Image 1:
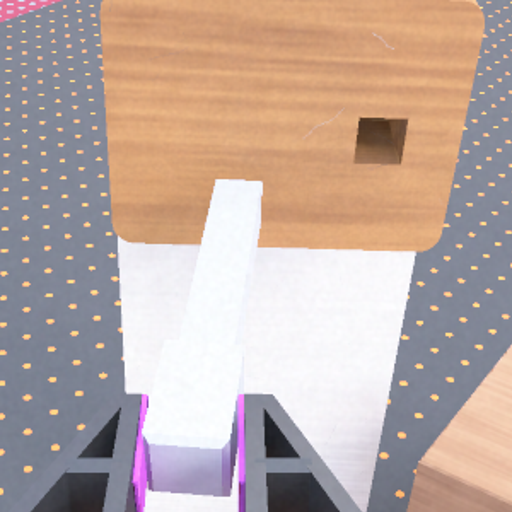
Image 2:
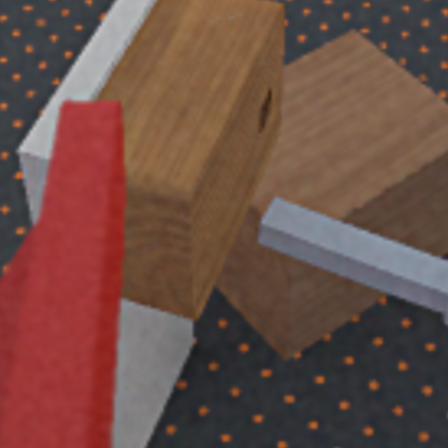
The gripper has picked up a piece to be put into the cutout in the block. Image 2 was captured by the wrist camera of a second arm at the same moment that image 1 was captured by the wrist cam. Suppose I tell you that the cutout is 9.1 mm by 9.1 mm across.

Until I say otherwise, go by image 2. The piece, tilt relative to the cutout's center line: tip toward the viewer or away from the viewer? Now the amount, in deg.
1° away

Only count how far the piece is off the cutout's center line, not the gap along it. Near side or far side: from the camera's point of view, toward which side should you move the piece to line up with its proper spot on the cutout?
Far side

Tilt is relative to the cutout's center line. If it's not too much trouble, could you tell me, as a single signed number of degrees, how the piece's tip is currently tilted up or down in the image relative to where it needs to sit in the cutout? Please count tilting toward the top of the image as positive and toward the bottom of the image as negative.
+7°

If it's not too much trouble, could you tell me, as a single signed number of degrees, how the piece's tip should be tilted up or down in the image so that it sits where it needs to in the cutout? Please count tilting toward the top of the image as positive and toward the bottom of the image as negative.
-7°

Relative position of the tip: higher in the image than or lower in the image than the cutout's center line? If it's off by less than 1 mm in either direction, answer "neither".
Lower

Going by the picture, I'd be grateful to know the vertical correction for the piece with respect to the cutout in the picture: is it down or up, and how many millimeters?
Up, 25.3 mm
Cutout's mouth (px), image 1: (380, 141)
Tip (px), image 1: (239, 200)
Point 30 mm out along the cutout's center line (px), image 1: (401, 222)
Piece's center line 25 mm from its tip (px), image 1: (223, 281)
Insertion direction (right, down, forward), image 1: [0.00, -0.67, 0.74]
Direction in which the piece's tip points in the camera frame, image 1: [0.11, -0.71, 0.69]
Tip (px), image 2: (266, 220)
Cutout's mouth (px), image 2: (265, 112)
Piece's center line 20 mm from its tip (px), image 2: (346, 250)
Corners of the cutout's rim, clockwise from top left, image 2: (271, 86), (270, 112), (259, 137), (259, 111)
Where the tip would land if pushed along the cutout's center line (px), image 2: (230, 210)
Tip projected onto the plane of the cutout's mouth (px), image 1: (238, 177)
